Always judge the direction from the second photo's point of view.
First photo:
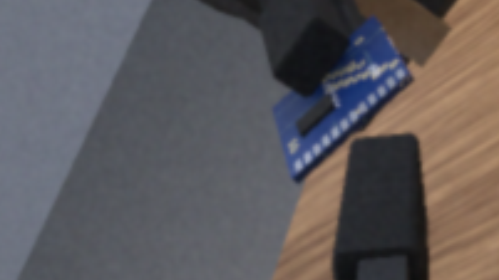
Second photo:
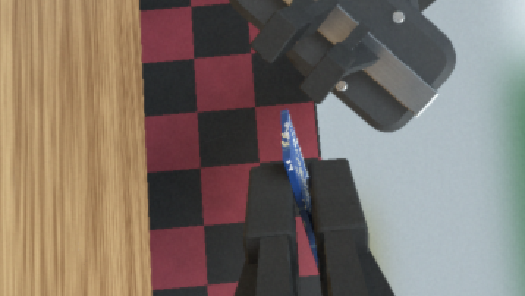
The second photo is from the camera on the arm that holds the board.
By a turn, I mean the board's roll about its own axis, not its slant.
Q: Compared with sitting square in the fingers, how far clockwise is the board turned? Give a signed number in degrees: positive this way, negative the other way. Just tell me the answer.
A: -11

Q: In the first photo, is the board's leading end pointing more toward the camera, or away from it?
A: toward

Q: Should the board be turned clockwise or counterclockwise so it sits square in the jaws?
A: clockwise
